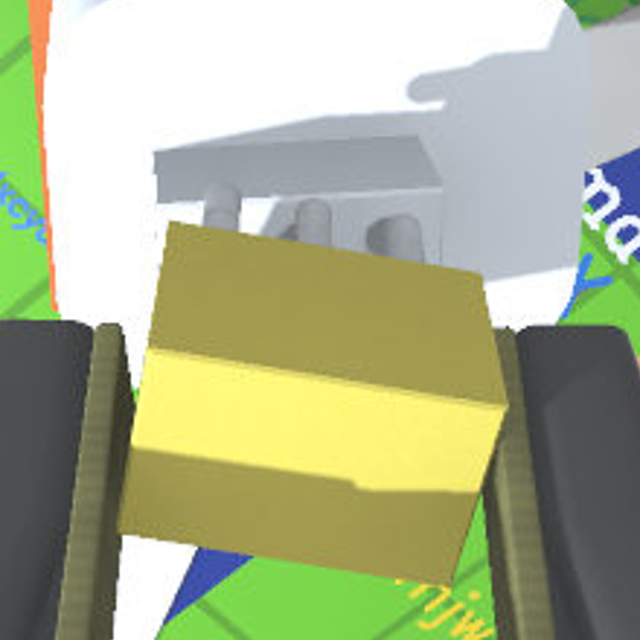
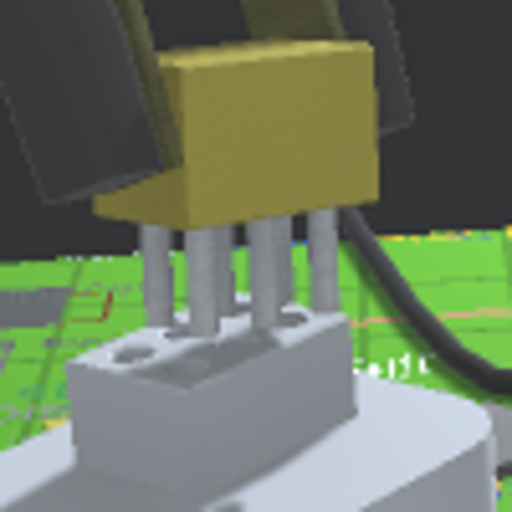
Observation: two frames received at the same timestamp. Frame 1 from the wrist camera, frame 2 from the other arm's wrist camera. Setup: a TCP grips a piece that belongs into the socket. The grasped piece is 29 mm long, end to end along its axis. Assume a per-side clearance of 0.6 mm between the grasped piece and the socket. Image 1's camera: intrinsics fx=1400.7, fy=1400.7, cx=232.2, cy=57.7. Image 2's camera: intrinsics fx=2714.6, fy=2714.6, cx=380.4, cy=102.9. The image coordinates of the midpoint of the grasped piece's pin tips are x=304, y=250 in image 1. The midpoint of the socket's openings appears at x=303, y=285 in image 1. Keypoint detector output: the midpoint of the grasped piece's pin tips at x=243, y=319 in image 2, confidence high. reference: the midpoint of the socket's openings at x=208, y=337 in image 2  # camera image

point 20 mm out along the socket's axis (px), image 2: x=192, y=160
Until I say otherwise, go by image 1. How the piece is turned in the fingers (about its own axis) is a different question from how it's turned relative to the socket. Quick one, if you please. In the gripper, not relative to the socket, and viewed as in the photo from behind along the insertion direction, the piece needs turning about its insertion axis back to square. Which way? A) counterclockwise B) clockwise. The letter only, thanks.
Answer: A
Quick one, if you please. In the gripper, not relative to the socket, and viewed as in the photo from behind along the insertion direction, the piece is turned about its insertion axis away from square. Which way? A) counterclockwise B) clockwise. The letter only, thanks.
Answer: B
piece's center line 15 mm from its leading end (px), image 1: x=305, y=354
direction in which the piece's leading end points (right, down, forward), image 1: [0.05, -0.43, 0.90]
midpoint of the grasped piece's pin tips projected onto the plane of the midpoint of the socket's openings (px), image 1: x=300, y=235
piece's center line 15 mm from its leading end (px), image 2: x=237, y=180
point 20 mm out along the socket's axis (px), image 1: x=338, y=413
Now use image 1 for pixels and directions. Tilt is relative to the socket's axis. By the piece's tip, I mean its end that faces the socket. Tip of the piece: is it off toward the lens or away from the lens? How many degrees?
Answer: Toward the lens, 2°
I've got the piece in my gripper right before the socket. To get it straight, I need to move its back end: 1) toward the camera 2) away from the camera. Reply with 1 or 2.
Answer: 1
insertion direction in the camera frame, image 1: [-0.09, -0.35, 0.93]
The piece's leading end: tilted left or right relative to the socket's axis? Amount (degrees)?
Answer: 9 degrees right
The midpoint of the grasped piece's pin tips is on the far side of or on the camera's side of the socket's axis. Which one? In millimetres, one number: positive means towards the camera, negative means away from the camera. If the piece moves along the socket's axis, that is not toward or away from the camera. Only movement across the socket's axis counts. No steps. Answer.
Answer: 5.1
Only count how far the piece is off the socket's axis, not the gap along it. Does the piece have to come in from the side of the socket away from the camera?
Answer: No
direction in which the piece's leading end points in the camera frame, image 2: [0.04, 0.99, 0.11]
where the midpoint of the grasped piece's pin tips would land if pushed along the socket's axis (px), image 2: x=245, y=344
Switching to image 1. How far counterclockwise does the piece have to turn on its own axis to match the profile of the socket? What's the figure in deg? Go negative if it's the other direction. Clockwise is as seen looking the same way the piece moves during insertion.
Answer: 11
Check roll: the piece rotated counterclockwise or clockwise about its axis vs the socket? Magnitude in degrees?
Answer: 11 degrees clockwise
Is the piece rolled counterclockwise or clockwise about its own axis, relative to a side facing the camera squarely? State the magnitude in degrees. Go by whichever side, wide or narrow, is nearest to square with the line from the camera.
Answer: 11 degrees clockwise
